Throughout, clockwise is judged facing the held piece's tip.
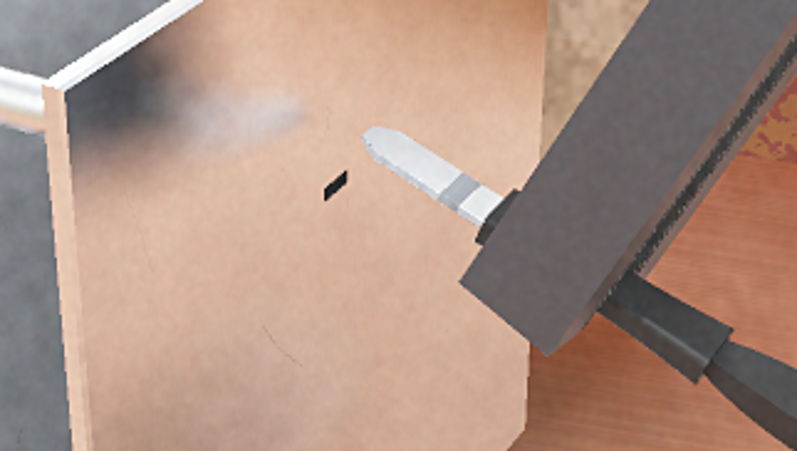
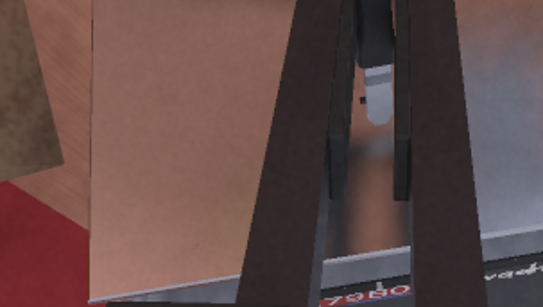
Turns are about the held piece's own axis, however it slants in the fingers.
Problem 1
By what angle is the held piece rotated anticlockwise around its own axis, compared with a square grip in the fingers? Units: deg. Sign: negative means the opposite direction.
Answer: -15
